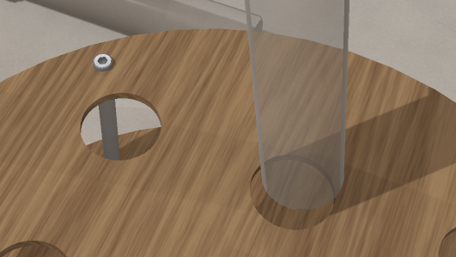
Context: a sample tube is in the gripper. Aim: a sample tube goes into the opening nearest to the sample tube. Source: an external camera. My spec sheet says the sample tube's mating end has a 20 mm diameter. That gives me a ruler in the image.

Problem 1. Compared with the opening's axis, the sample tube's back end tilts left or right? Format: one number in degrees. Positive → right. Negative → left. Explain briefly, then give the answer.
Tip at (302, 176)
50 mm back along its center line: (298, 41)
If it were straight, that would be at (332, 47)
The difference has a component of 34.9 px left
At about 5.02 px/mm, that's 34.9 / 5.02 = 7.0 mm
Its back end leans asin(7.0 / 50) = 8° that way, so its tip points right
Answer: -8
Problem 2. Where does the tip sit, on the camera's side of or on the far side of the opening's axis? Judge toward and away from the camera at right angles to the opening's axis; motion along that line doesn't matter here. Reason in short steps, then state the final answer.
Tip at (302, 176), opening at (292, 191)
Gap along the axis ≈ 4.2 mm
Pushed straight in, it lands at (300, 185)
Its miss has a component of 7.4 px away from the camera
Scale that way ≈ 3.48 px/mm
Offset = 7.4 / 3.48 = 2.1 mm
Answer: Far side
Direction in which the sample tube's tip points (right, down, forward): [0.12, 0.66, 0.74]
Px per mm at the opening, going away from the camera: 3.5
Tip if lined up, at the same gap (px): (294, 182)
